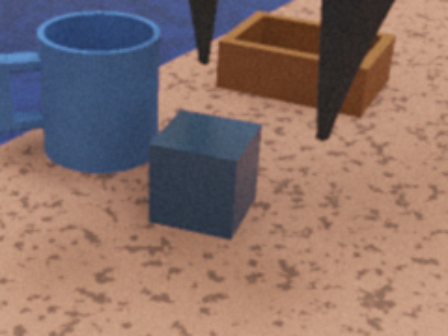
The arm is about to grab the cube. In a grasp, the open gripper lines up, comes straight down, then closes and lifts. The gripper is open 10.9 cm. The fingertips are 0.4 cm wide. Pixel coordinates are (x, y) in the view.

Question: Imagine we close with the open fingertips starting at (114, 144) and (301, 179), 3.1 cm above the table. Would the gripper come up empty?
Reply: No
